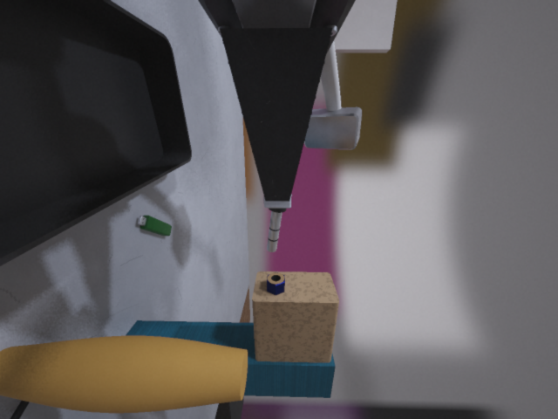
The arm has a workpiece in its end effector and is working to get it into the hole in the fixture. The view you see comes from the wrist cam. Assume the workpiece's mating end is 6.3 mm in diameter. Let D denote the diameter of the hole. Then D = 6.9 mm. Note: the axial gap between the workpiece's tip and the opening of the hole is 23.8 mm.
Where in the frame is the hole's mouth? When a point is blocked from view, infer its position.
[276, 278]
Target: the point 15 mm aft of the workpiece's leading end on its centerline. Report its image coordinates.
[274, 230]
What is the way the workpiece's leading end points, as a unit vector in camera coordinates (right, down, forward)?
[-0.13, 0.89, 0.43]
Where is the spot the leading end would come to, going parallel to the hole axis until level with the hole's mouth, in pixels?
[271, 280]
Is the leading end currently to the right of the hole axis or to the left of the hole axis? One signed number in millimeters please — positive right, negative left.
-2.9
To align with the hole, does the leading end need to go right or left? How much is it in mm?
2.9 mm right
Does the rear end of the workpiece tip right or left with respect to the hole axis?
right
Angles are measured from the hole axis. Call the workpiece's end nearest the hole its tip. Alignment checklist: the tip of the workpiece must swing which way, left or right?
right
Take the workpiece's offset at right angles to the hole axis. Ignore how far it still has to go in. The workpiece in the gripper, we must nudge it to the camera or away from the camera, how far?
Away from the camera, 2.0 mm.
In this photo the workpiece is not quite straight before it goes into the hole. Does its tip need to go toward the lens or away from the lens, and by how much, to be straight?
Toward the lens, 5°
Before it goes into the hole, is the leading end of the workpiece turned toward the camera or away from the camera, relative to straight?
away
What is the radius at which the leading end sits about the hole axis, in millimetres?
3.6
